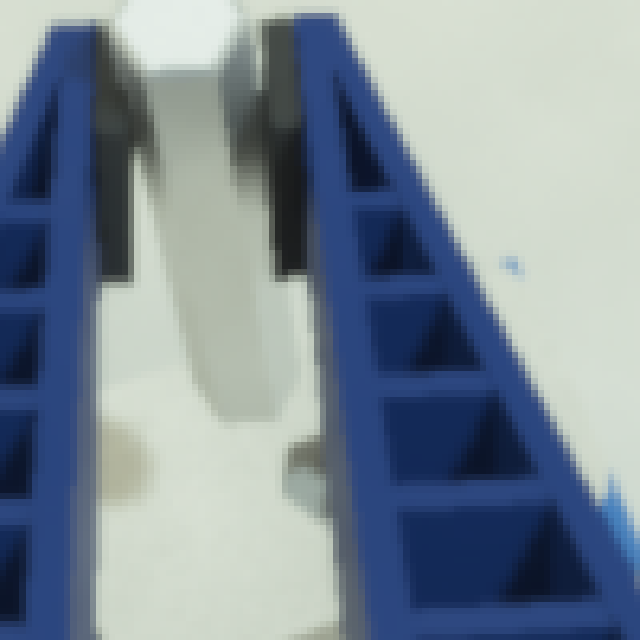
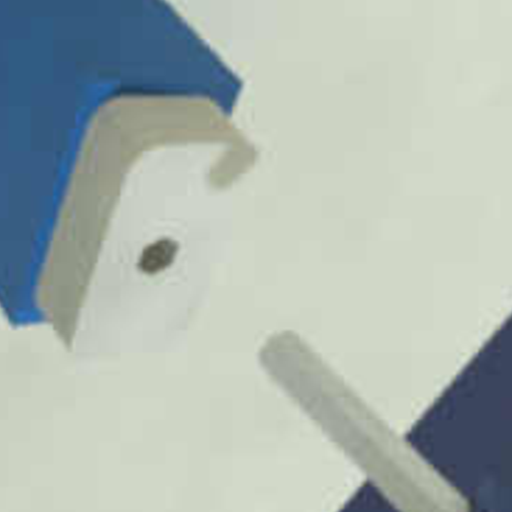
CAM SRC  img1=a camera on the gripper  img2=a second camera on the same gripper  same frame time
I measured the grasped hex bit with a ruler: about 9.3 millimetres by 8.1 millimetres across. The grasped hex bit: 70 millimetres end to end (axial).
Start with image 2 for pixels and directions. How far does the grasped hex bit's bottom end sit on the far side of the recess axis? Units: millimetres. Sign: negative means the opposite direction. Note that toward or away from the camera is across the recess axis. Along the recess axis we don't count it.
-3.6

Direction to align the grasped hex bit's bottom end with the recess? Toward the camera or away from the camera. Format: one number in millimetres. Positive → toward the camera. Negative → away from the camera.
-3.6

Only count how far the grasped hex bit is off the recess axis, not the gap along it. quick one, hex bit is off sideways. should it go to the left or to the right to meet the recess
to the left

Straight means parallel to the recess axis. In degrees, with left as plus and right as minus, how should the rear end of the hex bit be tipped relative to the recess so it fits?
+4°

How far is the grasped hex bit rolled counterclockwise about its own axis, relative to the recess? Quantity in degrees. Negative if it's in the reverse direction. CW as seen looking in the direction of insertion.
-18

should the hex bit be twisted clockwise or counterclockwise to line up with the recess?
counterclockwise

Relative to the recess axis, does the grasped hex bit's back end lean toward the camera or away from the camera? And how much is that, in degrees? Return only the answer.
1 degree away

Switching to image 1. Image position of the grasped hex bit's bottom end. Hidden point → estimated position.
(247, 381)

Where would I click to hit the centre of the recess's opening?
(326, 475)

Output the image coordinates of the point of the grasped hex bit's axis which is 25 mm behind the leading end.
(226, 274)

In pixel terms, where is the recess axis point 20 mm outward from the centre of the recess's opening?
(330, 420)

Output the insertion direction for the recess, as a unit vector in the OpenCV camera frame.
[-0.02, 0.53, 0.85]

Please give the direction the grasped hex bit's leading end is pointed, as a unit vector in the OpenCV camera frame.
[0.03, 0.57, 0.82]

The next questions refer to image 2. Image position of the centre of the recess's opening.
(158, 256)

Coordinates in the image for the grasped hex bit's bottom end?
(275, 347)

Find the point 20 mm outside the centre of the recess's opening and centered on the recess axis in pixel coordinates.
(209, 323)

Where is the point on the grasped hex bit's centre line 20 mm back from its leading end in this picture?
(347, 421)

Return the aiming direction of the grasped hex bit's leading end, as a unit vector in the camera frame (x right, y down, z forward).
[-0.70, -0.61, 0.38]

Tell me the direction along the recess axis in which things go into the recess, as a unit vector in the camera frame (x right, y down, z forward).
[-0.64, -0.65, 0.41]

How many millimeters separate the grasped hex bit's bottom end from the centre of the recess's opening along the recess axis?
35.5 mm

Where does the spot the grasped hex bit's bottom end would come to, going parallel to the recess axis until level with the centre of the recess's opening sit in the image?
(177, 225)

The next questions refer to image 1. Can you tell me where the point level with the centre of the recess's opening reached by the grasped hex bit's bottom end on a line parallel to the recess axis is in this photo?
(250, 484)

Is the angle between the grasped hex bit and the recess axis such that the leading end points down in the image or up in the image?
down

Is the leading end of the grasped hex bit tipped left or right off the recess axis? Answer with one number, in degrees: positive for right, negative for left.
3
